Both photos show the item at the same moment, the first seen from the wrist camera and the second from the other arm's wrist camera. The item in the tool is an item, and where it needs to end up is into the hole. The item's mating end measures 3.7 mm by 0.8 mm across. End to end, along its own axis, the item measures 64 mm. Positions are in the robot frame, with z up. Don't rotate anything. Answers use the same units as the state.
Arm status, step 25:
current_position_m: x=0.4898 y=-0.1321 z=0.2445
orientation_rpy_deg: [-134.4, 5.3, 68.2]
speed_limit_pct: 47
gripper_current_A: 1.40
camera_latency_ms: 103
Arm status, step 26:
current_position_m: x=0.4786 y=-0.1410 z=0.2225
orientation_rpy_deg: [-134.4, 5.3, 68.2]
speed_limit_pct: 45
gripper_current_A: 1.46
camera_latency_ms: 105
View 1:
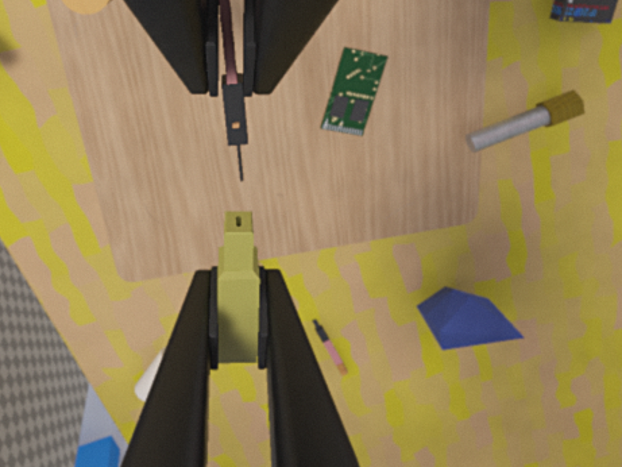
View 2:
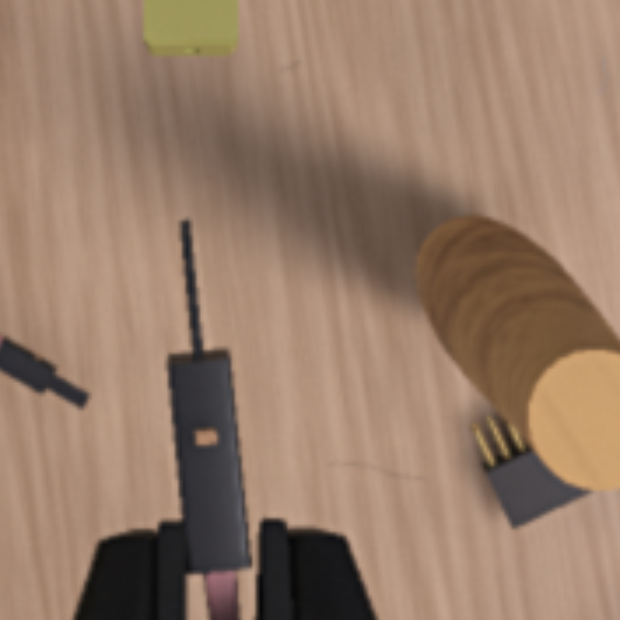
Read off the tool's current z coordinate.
0.2225 m

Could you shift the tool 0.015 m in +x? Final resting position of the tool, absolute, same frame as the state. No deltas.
x=0.4936 y=-0.1410 z=0.2225
